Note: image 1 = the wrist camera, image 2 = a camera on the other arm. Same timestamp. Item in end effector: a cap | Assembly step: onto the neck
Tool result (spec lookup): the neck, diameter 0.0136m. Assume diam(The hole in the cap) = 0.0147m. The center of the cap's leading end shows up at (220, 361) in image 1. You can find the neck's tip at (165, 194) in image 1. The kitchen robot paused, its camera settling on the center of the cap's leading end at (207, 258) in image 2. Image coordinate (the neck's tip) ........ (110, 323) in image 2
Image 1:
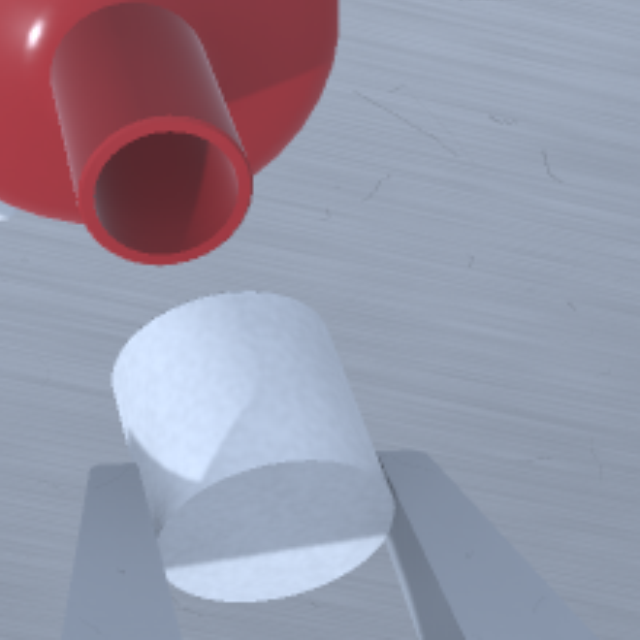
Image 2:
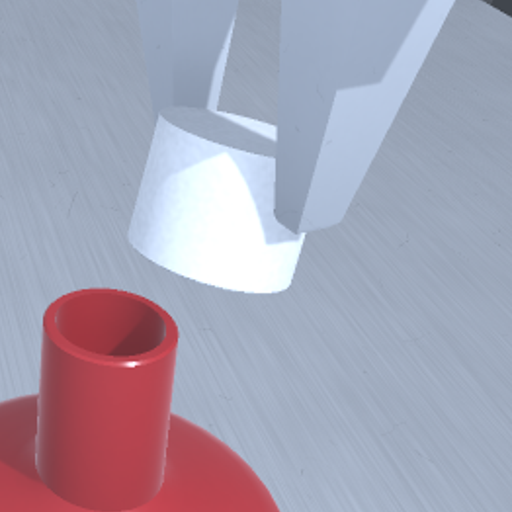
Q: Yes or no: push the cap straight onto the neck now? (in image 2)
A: No. Swing the cap's rear end 9 degrees left and 12 degrees toward the camera, pivoting on its leading end. Move the cap 9.1 mm left and 11.5 mm toward the camera. Then push it straight on.
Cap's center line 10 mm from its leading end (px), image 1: (257, 477)
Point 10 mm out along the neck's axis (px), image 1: (191, 276)
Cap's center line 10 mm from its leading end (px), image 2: (231, 172)
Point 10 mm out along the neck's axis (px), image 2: (116, 237)
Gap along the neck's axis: 2.3 mm
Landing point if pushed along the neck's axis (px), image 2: (204, 276)
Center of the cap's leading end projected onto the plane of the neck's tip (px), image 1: (214, 342)
